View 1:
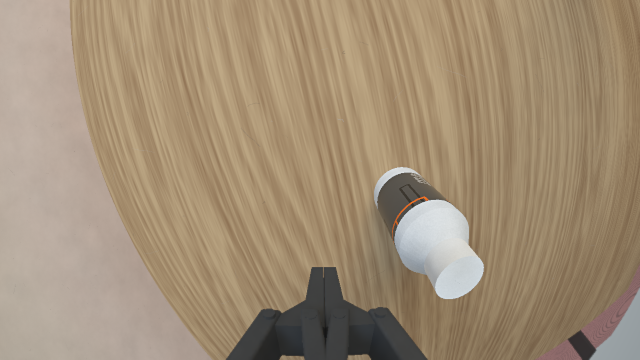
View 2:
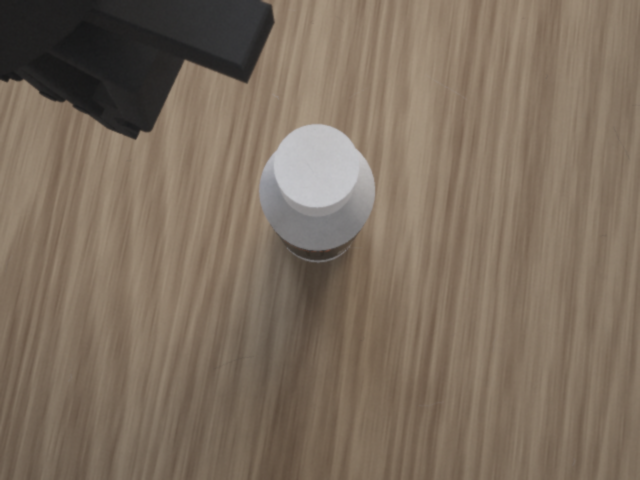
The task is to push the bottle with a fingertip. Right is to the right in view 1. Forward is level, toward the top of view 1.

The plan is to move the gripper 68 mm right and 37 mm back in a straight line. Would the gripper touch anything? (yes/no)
no
